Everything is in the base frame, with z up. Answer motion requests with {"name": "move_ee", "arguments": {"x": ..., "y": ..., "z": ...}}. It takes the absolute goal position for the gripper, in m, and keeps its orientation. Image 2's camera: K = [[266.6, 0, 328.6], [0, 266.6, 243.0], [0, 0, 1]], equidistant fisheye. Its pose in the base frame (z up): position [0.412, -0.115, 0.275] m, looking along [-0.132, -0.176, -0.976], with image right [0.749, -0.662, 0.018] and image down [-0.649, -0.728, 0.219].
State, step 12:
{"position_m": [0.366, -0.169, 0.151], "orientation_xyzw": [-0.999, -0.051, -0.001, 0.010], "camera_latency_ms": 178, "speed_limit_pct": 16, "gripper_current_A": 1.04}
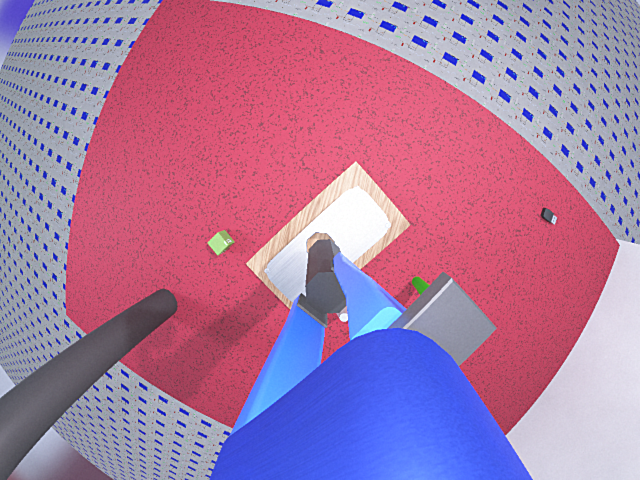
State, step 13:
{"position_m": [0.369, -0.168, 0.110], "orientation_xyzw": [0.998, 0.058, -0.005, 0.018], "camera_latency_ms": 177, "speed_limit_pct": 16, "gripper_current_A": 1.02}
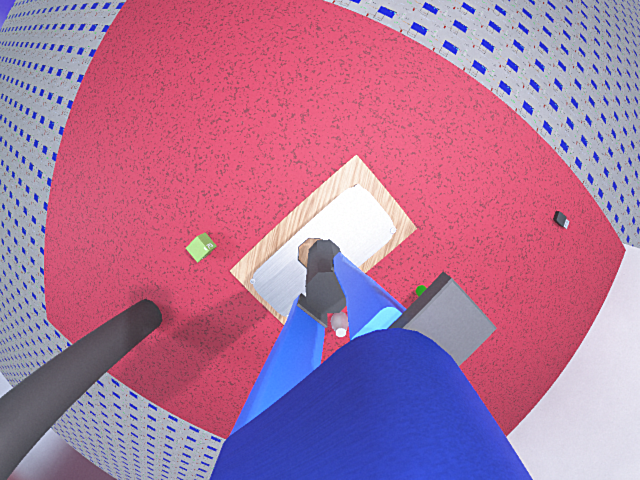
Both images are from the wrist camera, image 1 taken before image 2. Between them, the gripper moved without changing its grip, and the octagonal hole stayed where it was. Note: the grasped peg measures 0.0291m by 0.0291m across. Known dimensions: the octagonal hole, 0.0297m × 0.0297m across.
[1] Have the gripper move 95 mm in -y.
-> {"name": "move_ee", "arguments": {"x": 0.369, "y": -0.263, "z": 0.110}}
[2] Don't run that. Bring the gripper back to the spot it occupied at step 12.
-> {"name": "move_ee", "arguments": {"x": 0.366, "y": -0.169, "z": 0.151}}
